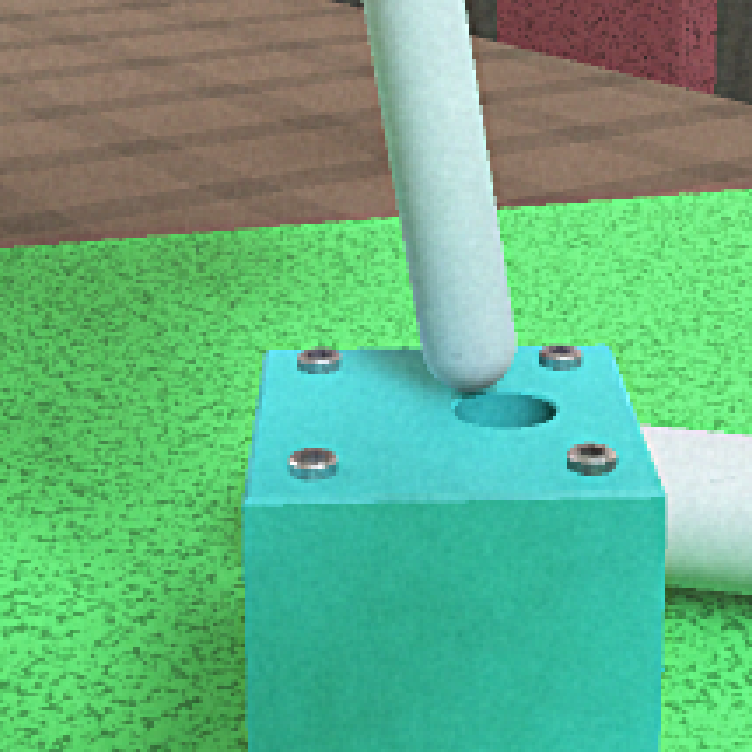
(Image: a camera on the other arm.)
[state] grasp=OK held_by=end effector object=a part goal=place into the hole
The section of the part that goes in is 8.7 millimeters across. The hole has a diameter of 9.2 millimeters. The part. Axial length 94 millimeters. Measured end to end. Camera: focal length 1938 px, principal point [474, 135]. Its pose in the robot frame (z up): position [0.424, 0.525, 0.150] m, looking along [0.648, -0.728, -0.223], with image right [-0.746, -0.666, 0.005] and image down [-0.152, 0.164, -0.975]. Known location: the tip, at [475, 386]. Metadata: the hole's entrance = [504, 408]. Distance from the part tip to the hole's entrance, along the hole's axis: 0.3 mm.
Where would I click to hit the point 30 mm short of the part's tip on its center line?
[425, 75]
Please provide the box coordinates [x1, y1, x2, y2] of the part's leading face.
[454, 376, 496, 395]
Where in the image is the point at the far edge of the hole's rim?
[504, 390]
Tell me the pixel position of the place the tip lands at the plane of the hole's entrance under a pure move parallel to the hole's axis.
[475, 389]
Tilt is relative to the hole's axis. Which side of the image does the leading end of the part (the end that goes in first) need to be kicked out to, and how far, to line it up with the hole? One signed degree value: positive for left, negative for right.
9°
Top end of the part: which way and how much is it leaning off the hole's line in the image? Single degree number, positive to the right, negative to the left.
-9°
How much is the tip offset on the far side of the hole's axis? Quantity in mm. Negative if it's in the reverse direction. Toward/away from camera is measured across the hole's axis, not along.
4.8
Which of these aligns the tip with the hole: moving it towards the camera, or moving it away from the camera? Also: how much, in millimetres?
towards, 4.8 mm
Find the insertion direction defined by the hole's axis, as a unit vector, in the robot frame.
[0.00, 0.00, -1.00]
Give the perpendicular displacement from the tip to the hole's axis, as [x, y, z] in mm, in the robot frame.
[-5.2, 1.8, 0.0]
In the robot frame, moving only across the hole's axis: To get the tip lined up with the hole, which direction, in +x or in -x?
-x
